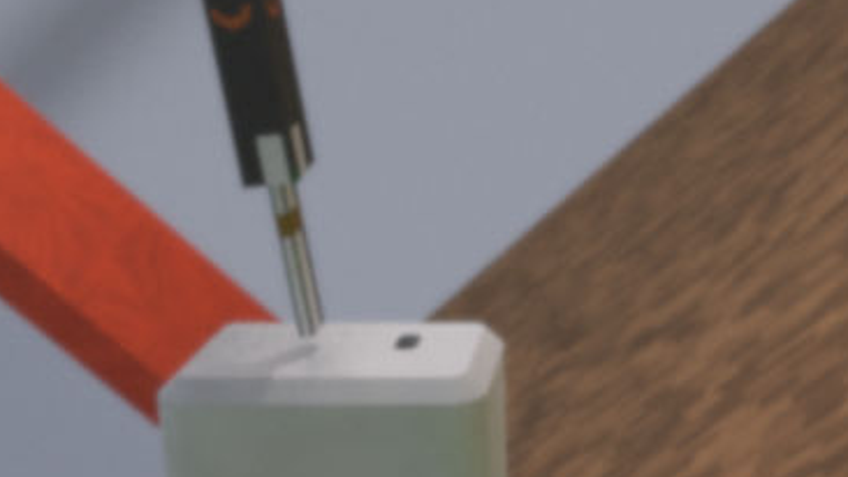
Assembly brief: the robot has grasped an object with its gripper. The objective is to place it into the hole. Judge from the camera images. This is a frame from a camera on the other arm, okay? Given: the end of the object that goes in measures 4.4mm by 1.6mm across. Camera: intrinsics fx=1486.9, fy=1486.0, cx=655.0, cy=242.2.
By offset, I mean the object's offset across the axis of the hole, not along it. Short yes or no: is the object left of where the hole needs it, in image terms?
Yes
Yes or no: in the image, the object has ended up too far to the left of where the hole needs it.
Yes
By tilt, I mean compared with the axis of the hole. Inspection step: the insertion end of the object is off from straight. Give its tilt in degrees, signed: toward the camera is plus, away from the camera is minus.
-5.1°
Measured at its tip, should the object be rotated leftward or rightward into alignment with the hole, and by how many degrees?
Leftward, 7.8°
